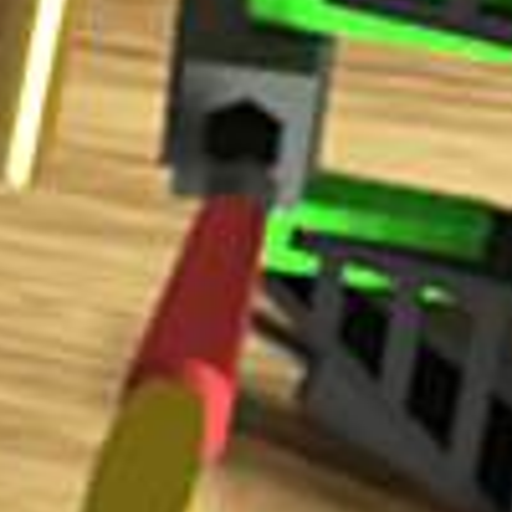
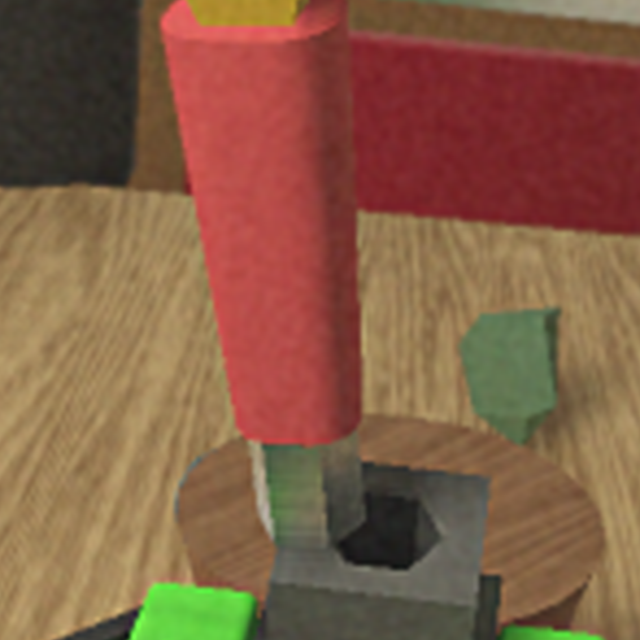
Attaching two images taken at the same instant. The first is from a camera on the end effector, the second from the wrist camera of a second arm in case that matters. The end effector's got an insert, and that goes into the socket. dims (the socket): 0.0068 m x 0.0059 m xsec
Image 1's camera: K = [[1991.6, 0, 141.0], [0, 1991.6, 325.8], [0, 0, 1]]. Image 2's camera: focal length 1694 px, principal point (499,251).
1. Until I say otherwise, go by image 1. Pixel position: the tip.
(244,190)
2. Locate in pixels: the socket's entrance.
(242,138)
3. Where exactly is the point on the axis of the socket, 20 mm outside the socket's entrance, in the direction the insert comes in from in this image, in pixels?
(229,238)
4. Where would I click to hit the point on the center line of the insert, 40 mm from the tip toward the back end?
(146,495)
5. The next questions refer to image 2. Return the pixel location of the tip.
(312,519)
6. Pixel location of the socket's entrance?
(384,526)
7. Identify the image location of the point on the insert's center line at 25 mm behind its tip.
(267,119)
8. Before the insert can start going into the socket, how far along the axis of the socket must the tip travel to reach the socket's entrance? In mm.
0.6 mm
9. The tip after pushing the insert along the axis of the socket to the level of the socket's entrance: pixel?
(312,527)
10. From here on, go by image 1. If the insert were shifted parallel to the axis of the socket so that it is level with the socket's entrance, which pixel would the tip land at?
(245,187)
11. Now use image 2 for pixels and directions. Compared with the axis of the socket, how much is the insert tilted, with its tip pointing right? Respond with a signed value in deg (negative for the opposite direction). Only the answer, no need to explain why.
+7
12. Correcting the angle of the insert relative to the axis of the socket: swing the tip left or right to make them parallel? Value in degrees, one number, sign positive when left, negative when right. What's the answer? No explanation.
+7
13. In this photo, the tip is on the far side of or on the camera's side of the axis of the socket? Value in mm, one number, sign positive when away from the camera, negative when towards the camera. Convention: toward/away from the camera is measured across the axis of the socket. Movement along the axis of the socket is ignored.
-0.3
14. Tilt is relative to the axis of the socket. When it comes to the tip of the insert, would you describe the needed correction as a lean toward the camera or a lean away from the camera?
Away
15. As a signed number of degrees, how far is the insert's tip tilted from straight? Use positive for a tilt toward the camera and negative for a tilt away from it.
+6°
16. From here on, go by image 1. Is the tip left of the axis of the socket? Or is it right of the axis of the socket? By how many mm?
Right, 0.7 mm
